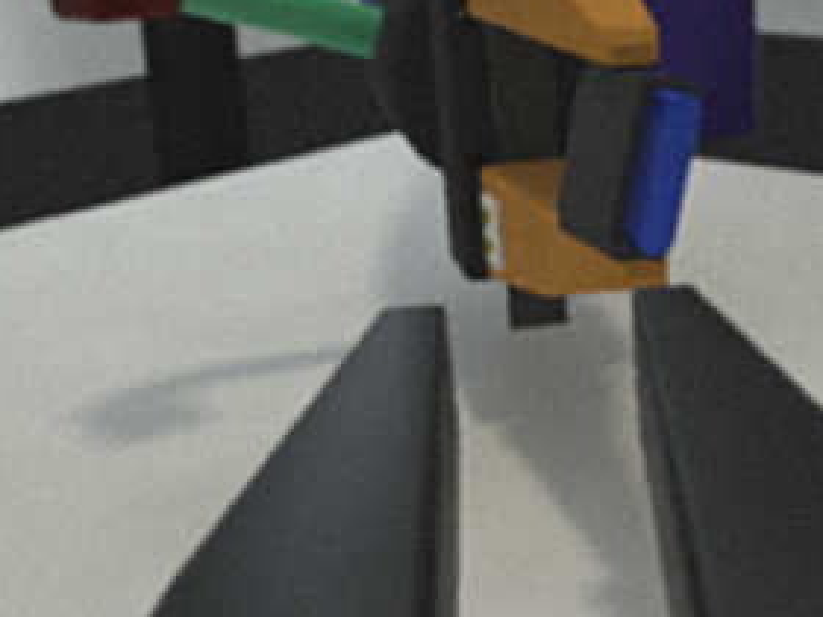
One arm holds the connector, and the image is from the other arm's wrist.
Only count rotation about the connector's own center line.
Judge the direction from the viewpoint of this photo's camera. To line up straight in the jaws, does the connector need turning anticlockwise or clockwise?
anticlockwise
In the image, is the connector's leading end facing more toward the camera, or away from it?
toward
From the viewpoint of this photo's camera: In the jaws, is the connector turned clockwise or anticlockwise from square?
clockwise
